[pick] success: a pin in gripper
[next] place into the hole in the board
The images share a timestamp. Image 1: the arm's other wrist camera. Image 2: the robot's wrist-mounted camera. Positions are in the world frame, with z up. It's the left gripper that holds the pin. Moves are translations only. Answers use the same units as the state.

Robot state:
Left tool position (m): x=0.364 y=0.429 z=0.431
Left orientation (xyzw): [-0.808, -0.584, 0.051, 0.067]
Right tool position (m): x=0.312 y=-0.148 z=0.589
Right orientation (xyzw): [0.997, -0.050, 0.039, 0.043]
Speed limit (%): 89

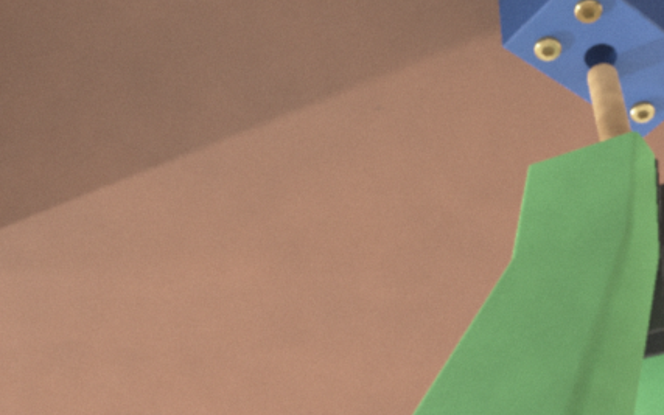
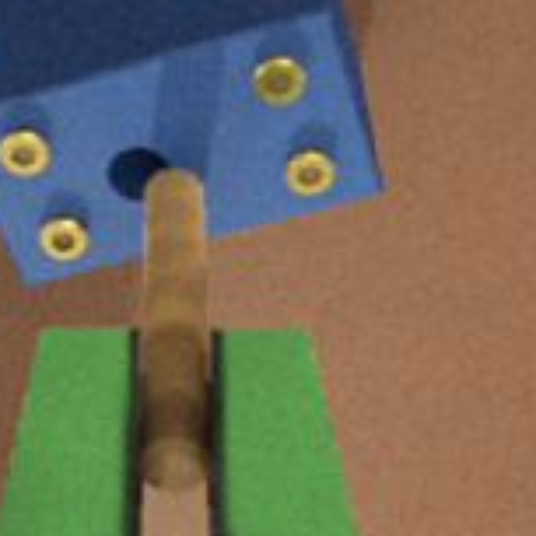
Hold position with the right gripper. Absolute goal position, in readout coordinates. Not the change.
x=0.312 y=-0.148 z=0.589
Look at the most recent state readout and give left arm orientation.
[-0.808, -0.584, 0.051, 0.067]
